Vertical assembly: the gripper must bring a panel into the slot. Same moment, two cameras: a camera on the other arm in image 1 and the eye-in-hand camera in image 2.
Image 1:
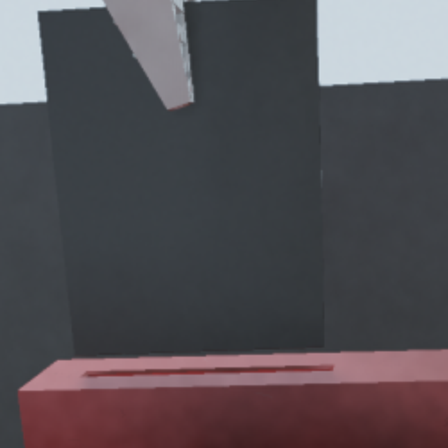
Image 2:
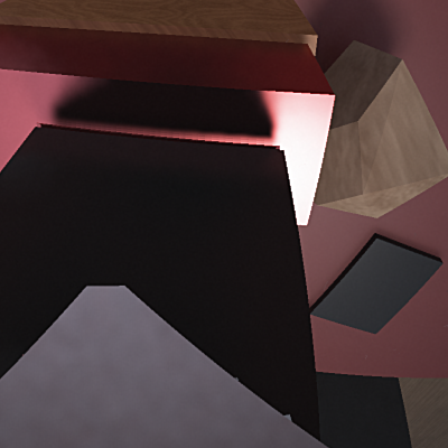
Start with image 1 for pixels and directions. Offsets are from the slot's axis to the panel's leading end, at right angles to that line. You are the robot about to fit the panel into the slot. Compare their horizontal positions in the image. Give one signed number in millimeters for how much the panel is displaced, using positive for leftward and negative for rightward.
+1.2 mm
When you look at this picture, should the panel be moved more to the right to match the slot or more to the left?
right
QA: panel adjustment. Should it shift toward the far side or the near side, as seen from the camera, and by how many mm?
Far side, 2.5 mm
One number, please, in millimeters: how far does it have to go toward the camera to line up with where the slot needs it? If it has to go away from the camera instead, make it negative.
-2.5 mm
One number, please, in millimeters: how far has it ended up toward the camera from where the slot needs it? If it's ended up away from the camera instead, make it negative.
+2.5 mm
